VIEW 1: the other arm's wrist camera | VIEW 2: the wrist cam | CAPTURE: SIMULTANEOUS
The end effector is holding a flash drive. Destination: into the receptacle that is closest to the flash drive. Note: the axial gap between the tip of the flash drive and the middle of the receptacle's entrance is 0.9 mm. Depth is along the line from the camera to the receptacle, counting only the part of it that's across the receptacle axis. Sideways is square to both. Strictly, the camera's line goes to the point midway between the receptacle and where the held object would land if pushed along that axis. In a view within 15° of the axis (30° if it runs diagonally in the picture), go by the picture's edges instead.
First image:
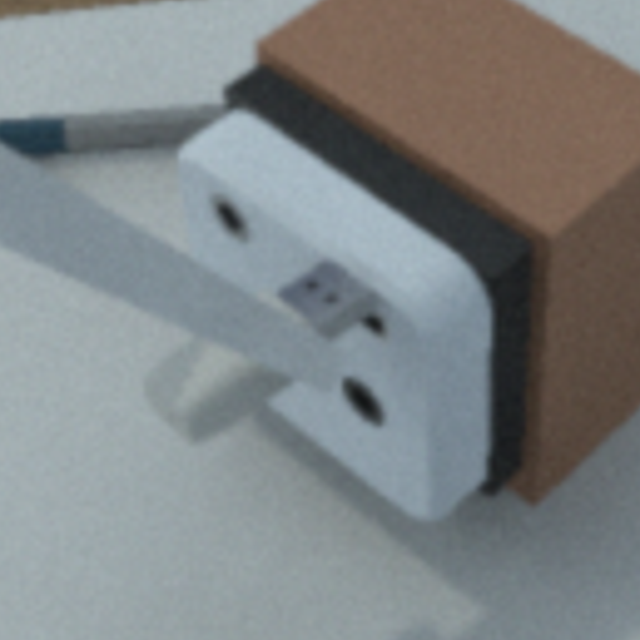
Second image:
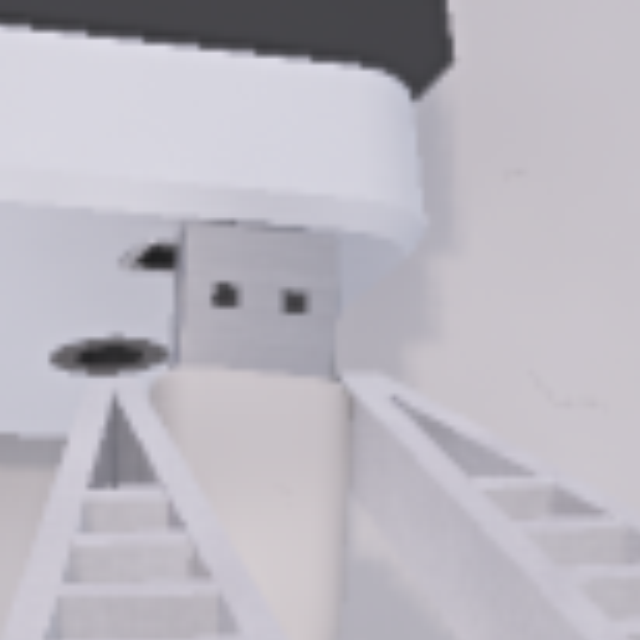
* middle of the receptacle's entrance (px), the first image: (357, 310)
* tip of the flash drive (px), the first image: (353, 282)
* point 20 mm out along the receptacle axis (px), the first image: (266, 382)
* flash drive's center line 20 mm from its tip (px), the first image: (252, 353)
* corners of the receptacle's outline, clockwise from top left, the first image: (328, 279), (384, 320), (385, 340), (330, 300)
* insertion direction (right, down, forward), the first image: [0.66, -0.54, 0.52]
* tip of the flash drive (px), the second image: (258, 236)
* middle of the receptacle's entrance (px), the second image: (213, 261)
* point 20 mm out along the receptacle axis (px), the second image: (228, 508)
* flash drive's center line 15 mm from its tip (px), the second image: (248, 428)
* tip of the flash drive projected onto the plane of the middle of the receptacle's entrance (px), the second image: (257, 225)
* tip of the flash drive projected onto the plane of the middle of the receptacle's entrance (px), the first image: (356, 279)
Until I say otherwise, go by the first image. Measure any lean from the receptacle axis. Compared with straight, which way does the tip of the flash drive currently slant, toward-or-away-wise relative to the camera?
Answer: Toward the camera
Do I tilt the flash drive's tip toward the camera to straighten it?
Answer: No.
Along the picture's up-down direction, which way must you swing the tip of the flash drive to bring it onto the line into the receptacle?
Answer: Upward
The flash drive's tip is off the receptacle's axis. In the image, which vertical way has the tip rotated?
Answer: Down
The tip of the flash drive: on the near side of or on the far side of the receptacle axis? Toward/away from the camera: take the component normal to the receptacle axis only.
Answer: near side
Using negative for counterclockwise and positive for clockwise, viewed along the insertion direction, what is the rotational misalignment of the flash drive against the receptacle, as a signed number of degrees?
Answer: -13°
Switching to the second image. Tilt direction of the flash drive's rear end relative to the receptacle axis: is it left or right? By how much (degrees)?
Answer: left, 7°
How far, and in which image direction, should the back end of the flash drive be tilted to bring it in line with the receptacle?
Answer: 7° to the right
